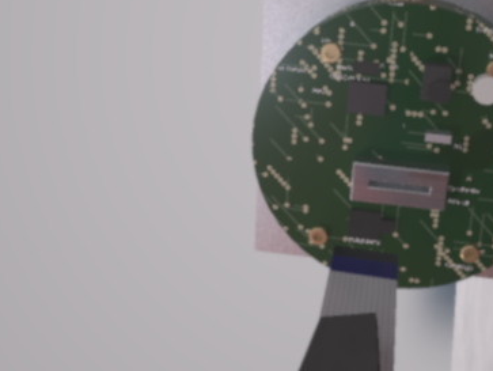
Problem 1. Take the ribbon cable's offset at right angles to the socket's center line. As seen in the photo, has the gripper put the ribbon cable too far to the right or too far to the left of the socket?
It has put it too far to the left.
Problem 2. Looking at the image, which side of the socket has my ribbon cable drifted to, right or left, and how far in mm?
Left, 5.9 mm
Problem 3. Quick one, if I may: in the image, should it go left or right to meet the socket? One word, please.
right
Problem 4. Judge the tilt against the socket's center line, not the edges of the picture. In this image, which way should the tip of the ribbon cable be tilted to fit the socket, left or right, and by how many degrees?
Right, 2.2 degrees
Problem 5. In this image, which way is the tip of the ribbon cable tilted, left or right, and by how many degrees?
Left, 2.2 degrees
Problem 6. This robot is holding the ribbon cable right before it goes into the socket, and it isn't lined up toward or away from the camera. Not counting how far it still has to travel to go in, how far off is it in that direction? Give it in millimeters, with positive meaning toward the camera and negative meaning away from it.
-8.8 mm
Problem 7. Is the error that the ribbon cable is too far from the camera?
Yes
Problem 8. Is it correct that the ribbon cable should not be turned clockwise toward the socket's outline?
Yes
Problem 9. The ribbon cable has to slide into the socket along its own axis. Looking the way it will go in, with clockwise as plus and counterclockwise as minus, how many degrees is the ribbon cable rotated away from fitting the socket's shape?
+3.4°
